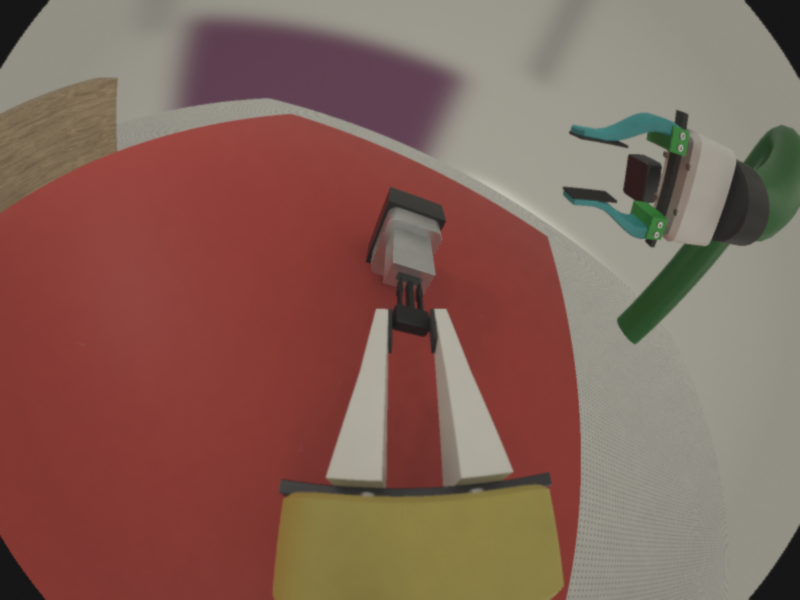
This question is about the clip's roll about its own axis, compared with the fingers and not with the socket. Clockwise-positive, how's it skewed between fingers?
+20°
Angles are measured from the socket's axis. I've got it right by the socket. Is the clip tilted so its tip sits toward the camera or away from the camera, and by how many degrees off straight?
Tip away from the camera, 2°
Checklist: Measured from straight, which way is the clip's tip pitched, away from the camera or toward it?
The tip is pitched 2° away from the camera.
